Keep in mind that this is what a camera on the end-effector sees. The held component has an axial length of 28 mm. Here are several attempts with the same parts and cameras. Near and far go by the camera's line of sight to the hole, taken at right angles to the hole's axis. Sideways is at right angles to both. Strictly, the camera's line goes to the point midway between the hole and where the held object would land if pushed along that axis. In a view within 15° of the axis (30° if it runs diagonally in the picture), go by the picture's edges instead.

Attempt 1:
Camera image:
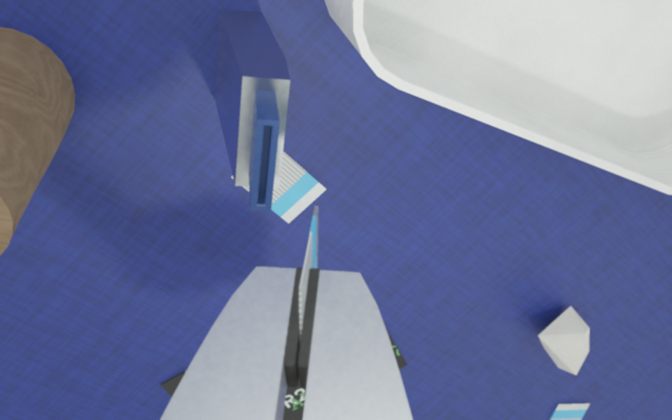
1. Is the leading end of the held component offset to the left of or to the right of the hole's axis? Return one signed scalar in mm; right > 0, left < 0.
8.8
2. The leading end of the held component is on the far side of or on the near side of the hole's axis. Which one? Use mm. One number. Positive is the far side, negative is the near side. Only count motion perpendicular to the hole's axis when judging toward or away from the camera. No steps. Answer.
14.0
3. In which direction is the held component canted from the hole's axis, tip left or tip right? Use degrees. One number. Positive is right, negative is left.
12
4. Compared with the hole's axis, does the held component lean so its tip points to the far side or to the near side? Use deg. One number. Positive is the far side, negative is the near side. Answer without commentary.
1
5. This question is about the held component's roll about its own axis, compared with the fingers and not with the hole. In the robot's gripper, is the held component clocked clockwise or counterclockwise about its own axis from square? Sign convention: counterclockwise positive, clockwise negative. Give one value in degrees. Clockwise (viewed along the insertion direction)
0

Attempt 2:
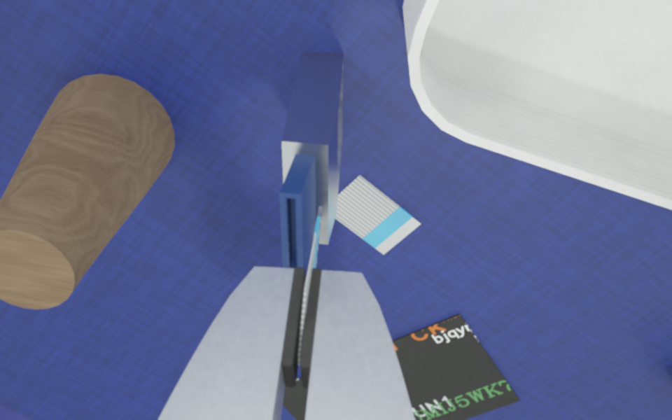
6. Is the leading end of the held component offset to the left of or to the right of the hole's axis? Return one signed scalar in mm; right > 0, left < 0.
5.6
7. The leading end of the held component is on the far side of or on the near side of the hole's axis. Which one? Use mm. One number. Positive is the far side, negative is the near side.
-1.9
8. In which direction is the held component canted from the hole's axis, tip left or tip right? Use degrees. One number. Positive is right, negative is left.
-3
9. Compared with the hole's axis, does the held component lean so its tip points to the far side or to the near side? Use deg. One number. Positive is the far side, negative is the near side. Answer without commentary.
4
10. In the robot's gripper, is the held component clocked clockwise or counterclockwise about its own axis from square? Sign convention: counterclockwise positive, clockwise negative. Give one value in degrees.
-5

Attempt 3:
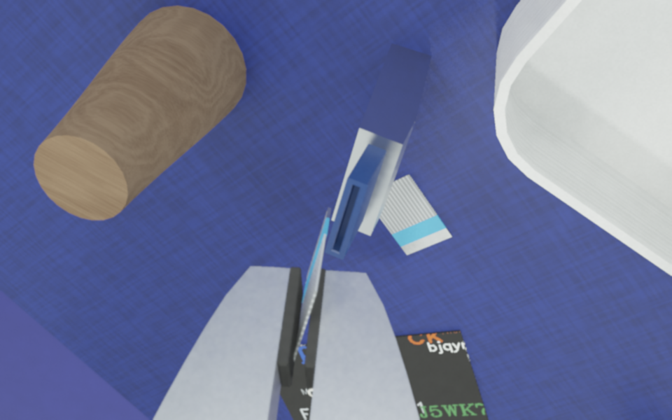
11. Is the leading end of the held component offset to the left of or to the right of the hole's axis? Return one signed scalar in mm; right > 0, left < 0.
-2.6
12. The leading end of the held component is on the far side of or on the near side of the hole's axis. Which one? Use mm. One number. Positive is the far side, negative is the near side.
1.3
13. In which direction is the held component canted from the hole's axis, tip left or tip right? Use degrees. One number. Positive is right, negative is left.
-12
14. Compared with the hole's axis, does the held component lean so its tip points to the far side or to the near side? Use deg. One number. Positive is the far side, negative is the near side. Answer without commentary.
8
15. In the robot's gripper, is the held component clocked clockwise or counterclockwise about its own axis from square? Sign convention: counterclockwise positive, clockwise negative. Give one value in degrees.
-14

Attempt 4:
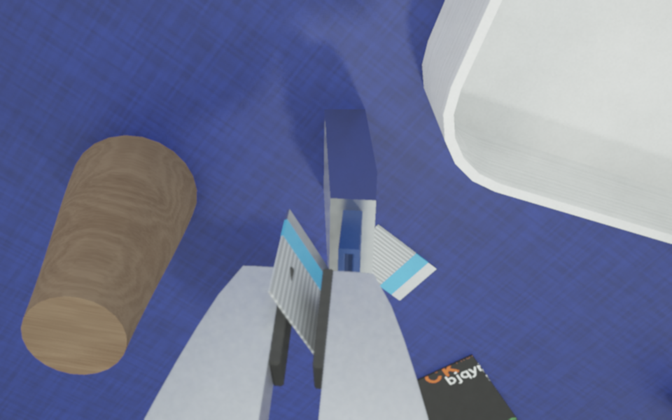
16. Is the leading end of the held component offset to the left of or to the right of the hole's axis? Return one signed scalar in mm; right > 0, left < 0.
-9.7
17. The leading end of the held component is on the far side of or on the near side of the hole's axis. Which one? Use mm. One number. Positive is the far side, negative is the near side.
-12.3
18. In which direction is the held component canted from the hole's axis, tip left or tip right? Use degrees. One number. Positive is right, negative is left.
-1
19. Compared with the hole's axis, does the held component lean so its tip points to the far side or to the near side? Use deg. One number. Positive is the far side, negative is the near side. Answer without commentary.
0
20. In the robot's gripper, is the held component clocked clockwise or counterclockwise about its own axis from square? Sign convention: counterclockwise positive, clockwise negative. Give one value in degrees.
30

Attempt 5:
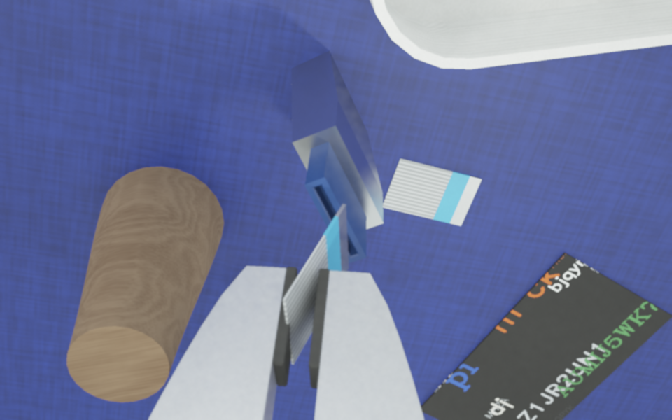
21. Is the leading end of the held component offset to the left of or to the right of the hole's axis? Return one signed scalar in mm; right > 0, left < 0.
2.2
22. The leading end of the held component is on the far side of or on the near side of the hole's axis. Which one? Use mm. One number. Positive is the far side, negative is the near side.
1.5
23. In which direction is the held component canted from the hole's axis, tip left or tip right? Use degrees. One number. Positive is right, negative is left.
20
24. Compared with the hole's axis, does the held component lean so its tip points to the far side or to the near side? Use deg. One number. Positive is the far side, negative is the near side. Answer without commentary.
-10
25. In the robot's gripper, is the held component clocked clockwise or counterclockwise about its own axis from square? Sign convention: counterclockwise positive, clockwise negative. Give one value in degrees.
3

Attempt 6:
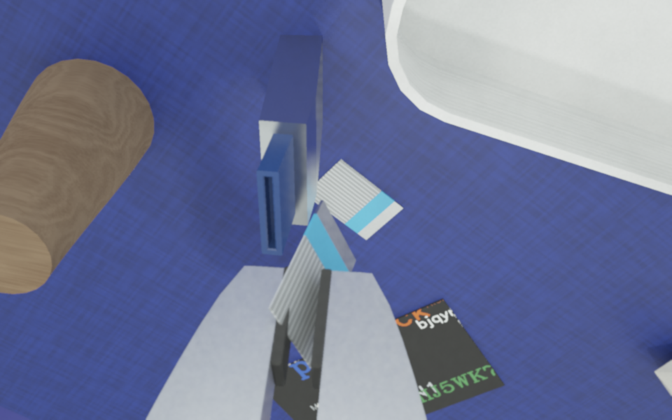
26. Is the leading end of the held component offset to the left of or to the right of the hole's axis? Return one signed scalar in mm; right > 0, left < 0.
15.1
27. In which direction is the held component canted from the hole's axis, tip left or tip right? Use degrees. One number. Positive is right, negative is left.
8
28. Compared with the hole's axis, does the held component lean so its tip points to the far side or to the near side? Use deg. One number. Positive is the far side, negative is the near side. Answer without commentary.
-14
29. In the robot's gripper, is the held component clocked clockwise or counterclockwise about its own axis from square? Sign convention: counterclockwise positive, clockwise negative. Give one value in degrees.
23

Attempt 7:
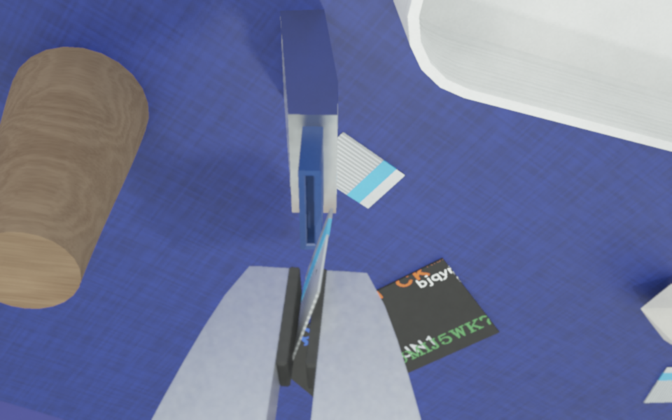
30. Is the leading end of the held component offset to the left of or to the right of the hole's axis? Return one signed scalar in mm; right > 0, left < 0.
2.3
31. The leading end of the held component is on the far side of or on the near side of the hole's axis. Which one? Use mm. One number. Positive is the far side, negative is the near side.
5.1
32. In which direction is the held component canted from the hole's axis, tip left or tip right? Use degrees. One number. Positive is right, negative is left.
4
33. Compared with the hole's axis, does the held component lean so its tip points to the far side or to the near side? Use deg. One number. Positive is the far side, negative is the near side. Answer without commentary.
9
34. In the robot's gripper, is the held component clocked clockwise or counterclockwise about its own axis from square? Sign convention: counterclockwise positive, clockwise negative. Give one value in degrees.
-16

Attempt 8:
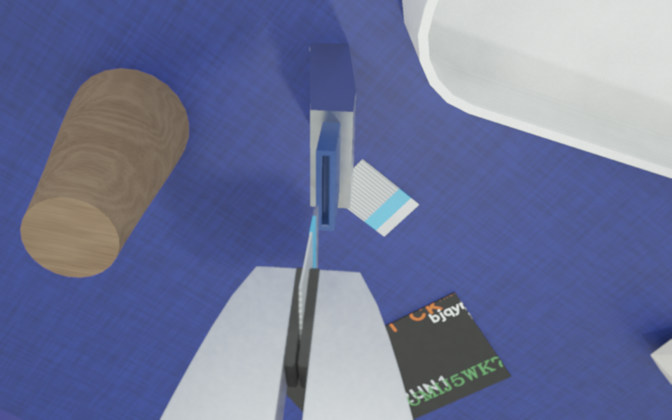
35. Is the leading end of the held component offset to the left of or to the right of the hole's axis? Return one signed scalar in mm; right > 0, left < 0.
0.0
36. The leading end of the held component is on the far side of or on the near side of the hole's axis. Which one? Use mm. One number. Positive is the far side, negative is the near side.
0.0
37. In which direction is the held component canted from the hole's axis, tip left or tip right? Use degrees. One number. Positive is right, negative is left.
0
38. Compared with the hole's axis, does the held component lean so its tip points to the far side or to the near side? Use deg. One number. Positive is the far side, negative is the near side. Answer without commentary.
0
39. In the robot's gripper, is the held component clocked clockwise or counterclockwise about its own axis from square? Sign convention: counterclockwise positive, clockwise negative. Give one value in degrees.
0
